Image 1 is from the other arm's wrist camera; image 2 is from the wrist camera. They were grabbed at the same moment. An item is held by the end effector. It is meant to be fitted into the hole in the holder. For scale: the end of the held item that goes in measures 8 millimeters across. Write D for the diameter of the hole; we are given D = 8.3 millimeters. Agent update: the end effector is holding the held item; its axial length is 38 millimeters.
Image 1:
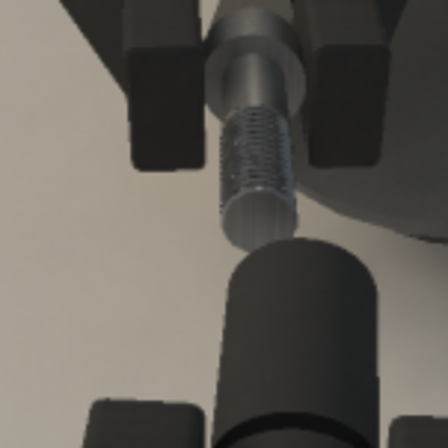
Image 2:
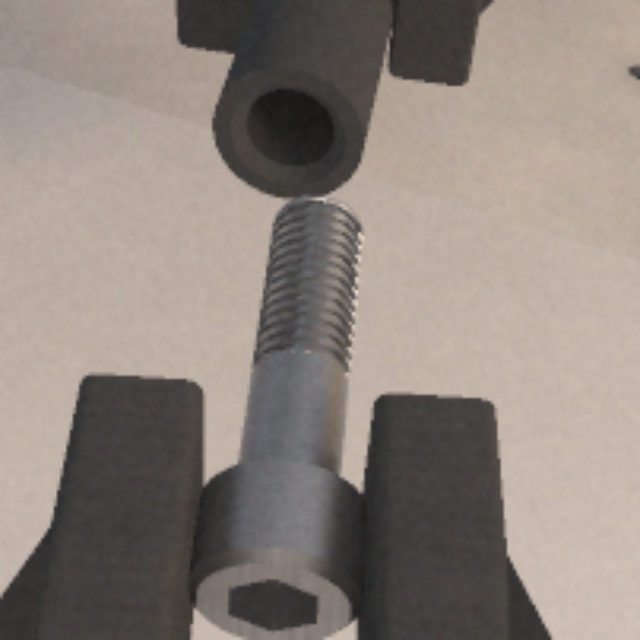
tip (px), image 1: (259, 223)
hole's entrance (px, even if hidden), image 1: (302, 298)

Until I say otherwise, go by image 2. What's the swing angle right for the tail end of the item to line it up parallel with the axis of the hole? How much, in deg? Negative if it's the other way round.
-5

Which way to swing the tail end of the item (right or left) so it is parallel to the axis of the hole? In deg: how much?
left, 5 degrees

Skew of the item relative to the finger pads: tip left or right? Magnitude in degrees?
right, 3 degrees
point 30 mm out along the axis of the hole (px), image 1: (310, 120)
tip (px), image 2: (318, 227)
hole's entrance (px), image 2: (288, 136)
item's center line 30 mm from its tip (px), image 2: (284, 514)
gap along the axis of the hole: 11.7 mm
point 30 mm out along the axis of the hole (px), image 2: (222, 362)
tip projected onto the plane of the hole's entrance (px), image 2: (337, 148)
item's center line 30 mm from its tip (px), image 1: (253, 83)
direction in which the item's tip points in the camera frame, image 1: [0.05, 0.69, -0.72]

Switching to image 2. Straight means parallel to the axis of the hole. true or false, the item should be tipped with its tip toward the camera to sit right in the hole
false
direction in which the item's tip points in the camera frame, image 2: [0.08, -0.80, 0.60]
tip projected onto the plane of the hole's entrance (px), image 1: (252, 299)
